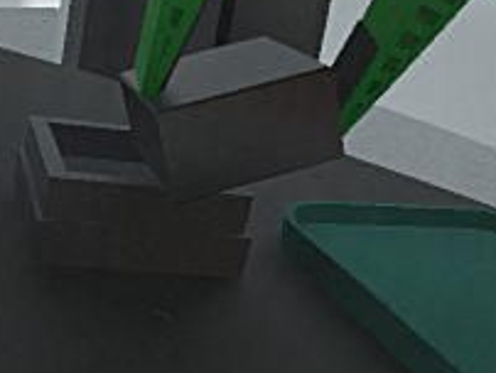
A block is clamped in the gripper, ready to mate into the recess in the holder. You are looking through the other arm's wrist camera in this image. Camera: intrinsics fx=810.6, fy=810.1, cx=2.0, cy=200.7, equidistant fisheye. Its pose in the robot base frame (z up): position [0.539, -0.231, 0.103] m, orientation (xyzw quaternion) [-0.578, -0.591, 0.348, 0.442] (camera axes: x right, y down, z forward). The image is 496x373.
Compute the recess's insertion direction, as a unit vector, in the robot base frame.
[0.00, 0.00, -1.00]

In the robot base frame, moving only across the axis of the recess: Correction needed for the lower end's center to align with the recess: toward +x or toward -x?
-x

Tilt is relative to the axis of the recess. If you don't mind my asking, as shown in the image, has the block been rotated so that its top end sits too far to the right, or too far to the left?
Its top end sits 21° too far to the left.

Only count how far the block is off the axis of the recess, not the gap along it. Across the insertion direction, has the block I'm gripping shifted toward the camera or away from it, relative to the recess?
It has shifted toward the camera.

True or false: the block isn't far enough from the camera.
True

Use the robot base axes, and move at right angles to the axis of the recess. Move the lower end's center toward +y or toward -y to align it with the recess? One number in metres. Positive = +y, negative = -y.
-0.022

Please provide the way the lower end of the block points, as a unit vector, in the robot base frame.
[0.03, 0.37, -0.93]

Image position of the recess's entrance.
(132, 152)

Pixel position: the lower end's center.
(233, 154)

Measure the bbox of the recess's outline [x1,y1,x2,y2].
[47, 121, 229, 187]

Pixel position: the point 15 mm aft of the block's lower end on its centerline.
(224, 105)

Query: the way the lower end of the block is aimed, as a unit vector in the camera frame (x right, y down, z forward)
[0.26, 0.90, 0.35]

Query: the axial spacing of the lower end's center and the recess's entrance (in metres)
0.012 m

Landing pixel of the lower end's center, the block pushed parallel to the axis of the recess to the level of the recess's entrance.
(224, 193)

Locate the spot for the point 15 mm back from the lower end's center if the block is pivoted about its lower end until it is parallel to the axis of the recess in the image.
(243, 105)

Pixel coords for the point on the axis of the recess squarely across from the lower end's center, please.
(139, 115)

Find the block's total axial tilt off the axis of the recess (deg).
22°
